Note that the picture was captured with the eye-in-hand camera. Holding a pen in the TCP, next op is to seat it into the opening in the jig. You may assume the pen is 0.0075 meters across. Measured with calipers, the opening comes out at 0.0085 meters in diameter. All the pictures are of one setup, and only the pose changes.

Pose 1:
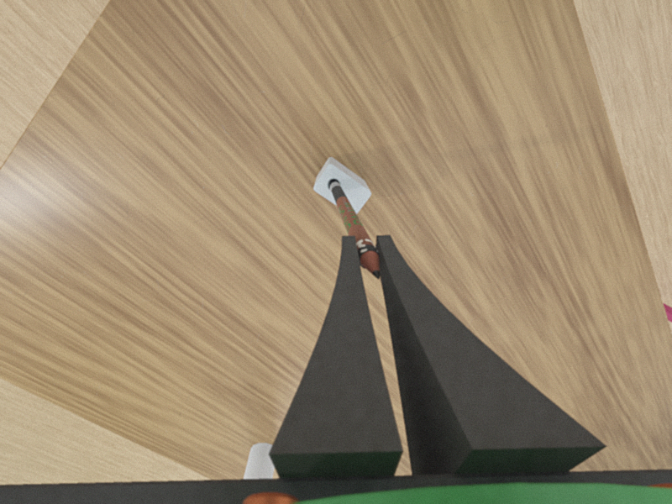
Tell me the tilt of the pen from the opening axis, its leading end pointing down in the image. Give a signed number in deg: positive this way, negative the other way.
0

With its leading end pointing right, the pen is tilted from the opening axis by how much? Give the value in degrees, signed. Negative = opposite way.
-5

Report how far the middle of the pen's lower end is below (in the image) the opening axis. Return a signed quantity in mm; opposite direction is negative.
1.1
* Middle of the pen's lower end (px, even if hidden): (335, 187)

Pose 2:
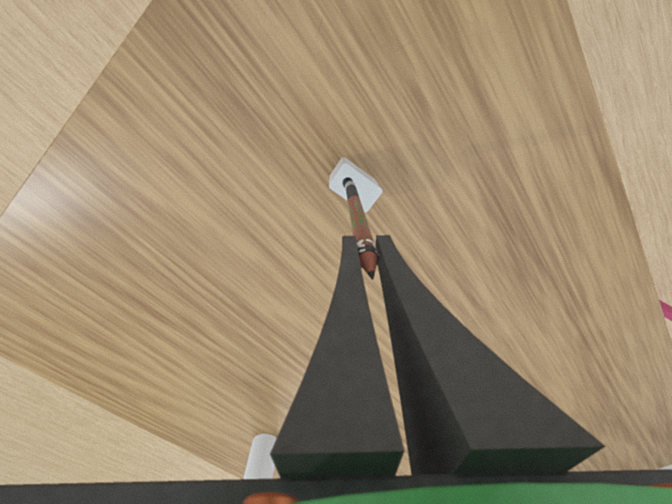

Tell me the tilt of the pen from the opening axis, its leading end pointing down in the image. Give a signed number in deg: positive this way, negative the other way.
0

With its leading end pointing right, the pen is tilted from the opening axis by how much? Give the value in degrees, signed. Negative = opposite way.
0

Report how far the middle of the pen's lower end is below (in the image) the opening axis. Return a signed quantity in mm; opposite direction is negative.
-1.3
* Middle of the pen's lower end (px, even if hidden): (350, 186)

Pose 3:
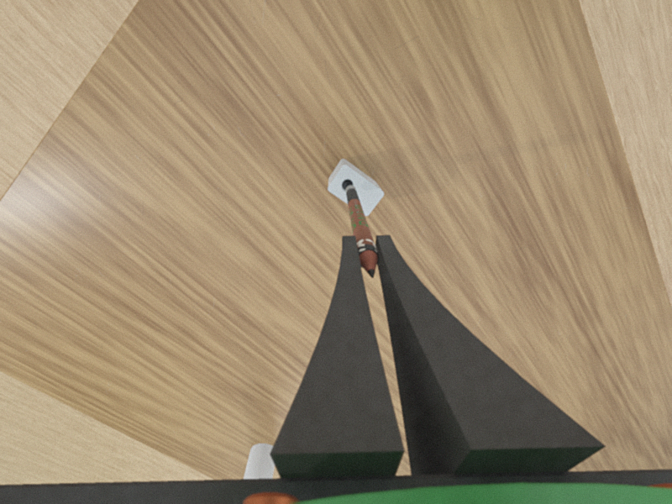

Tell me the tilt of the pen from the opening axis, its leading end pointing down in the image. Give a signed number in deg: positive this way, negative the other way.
1

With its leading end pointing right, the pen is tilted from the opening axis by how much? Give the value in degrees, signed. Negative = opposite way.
0

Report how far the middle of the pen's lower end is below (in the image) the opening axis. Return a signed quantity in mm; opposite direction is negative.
2.2
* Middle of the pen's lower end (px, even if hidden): (350, 190)

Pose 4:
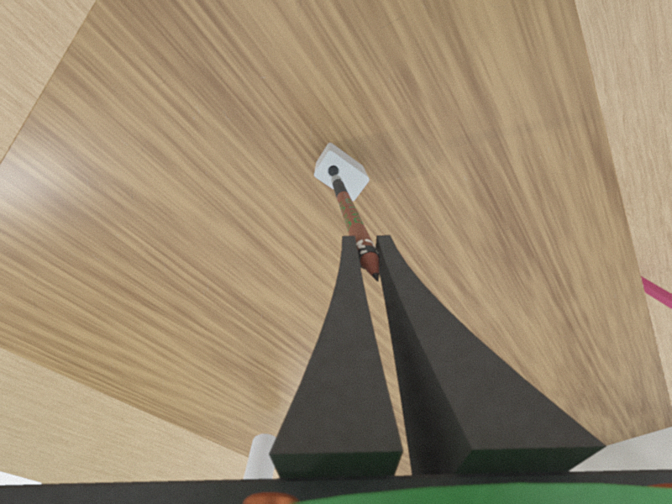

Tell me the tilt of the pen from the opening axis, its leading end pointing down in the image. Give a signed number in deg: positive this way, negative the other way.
2

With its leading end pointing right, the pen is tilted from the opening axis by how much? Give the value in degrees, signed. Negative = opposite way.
-5

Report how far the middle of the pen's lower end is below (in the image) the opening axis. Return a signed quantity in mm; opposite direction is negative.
2.4
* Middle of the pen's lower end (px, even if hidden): (336, 179)

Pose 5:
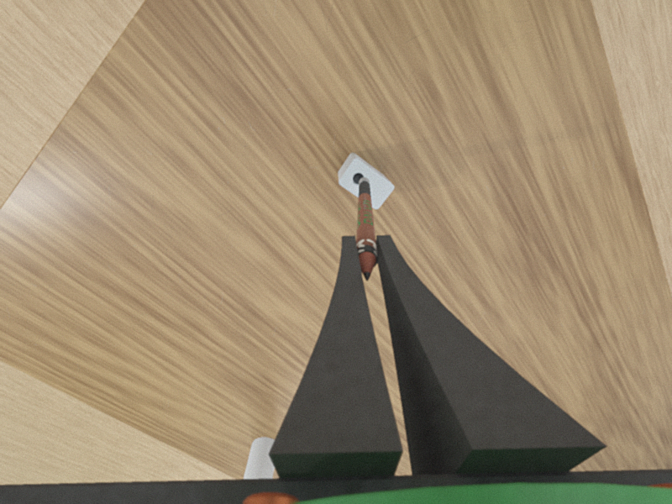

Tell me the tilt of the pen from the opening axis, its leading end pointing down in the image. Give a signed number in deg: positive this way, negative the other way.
-2

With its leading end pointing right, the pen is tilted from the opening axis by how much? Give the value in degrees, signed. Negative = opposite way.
6

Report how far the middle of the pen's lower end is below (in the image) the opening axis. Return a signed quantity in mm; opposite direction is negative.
0.4
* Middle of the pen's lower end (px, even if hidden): (364, 182)

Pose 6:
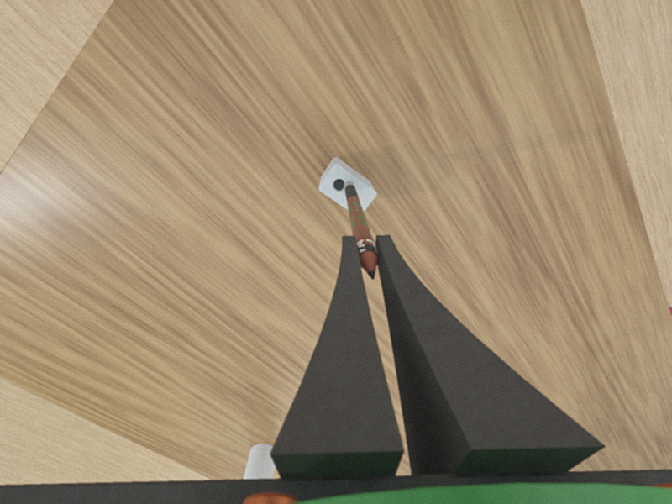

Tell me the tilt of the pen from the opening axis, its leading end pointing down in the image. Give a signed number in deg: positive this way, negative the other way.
0

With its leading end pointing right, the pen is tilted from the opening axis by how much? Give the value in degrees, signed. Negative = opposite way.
0

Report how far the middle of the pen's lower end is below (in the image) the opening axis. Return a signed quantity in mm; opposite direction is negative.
0.7
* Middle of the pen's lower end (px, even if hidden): (349, 186)

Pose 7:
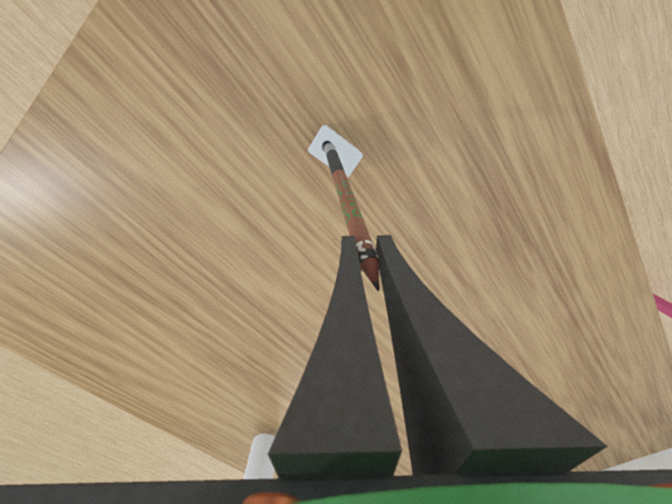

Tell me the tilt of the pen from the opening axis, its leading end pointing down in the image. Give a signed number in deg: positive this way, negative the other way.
-15

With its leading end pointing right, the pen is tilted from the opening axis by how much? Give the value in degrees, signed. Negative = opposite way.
-7

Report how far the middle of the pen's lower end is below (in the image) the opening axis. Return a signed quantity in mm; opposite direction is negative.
-1.3
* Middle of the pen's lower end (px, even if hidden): (329, 148)
